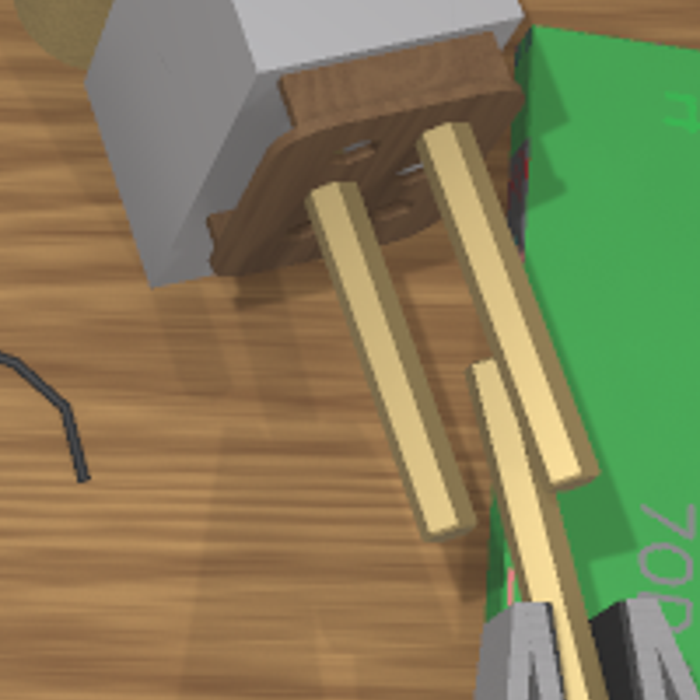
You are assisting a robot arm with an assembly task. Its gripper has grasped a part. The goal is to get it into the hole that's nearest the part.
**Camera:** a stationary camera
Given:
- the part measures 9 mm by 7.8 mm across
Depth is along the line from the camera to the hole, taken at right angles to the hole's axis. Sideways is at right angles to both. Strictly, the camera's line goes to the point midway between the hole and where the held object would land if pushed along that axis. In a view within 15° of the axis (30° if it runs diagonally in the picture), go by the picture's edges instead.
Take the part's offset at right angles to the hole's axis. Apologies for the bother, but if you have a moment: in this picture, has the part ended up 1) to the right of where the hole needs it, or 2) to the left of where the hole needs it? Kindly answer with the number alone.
1
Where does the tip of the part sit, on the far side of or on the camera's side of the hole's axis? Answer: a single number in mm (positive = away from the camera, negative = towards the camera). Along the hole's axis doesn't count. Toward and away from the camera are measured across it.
-2.7
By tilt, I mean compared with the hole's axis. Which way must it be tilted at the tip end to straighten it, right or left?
left
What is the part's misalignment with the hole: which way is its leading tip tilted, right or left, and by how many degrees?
Right, 6 degrees
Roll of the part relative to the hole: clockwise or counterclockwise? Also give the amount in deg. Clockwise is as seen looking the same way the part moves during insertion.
Can't tell exactly from this view: probably between 9 deg clockwise and 20 deg counterclockwise. A closer look or another angle would help.
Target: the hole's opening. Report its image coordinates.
(415, 173)
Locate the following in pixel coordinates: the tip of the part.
(491, 361)
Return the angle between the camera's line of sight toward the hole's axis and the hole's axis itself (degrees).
72 deg
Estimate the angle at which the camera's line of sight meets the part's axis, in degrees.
78 deg
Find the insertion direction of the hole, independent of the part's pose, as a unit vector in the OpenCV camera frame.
[-0.23, -0.90, 0.36]
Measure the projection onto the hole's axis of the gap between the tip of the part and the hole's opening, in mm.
34.5 mm
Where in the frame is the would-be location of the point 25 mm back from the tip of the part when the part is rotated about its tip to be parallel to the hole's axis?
(545, 510)
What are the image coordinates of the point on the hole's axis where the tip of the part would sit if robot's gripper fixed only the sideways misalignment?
(486, 367)
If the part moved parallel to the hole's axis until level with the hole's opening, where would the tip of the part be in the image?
(419, 166)
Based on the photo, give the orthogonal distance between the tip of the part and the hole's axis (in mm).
2.9 mm
